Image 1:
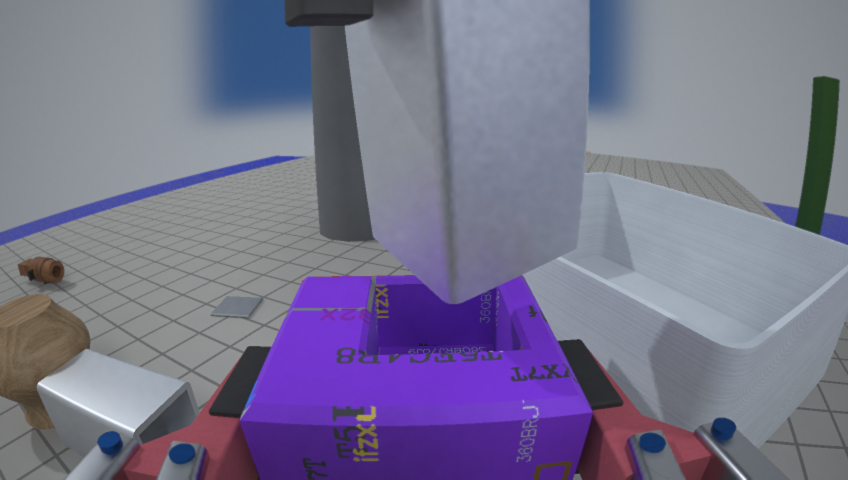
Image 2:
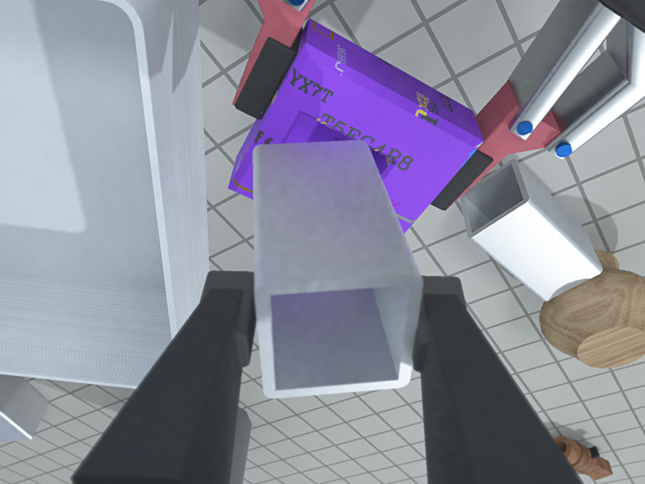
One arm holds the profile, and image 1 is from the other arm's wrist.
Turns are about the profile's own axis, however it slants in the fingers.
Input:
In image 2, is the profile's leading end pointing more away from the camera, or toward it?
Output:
Away

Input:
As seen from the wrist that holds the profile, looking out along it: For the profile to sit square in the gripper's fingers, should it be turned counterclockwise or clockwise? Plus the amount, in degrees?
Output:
0°
